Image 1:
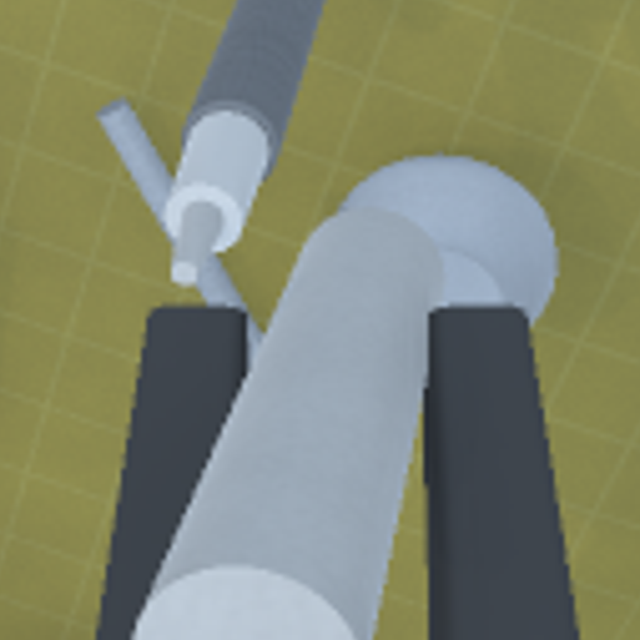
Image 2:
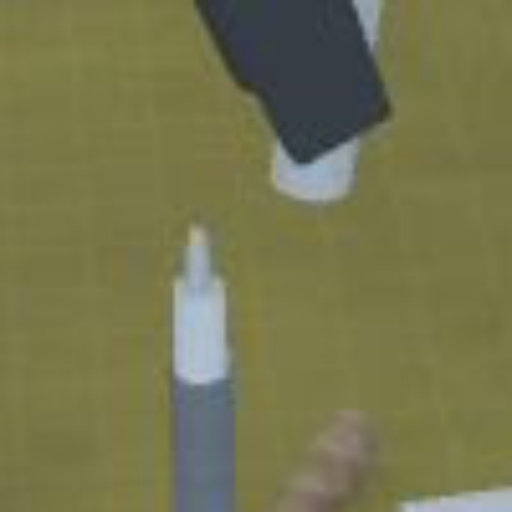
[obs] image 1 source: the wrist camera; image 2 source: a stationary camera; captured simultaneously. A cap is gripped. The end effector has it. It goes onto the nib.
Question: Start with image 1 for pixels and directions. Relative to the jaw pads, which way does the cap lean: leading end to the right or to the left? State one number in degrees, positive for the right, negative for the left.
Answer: 7
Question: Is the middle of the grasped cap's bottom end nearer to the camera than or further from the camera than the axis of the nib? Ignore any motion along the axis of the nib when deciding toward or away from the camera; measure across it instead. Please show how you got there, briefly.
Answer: Image 1: leading end at (371, 276), nib at (184, 273)
Image 2: leading end at (308, 184), nib at (197, 231)
Let g be the gap along the axis, d the offset away from image 1's camera, and s the offset to the right in image 1
s ≈ 14.1 mm
In image 1 it looks -4.3 mm out along the axis: 0.54 g + 0.84 d - 0.07 s = -4.3
In image 2 it looks 6.0 mm out along the axis: 0.85 g - 0.07 d - 0.53 s = 6.0
Solving: g = 14.7 mm, d = -13.4 mm
So: nearer
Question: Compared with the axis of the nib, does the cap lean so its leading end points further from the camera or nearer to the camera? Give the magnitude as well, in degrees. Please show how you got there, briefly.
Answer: If it were straight, the cap would be seen about 31° from end-on
It's seen about 21° from end-on
Its rear end leans 31 - 21 = 10° nearer to the camera, so its leading end points further from the camera
So: 10° further
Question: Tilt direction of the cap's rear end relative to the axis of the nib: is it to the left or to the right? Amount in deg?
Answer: 4° left
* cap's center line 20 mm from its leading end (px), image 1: (336, 387)
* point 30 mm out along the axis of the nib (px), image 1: (107, 492)
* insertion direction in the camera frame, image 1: [0.11, -0.45, 0.89]
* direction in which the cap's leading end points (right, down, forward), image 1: [0.13, -0.28, 0.95]
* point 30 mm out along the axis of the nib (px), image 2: (192, 44)
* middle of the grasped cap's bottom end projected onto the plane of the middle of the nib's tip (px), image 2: (309, 275)
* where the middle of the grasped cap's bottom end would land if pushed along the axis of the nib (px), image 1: (387, 182)
